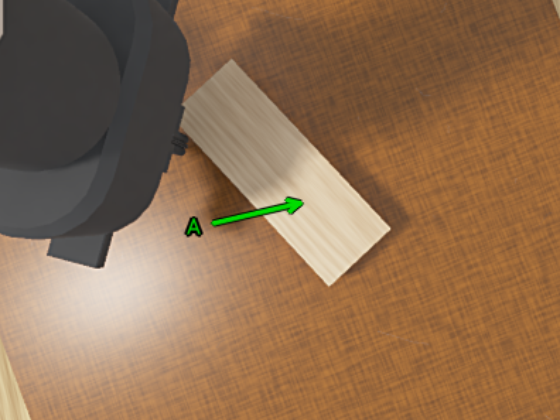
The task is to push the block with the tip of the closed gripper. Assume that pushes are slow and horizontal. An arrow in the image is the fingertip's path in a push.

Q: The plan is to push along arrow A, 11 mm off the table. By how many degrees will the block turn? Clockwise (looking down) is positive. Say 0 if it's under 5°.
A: -23
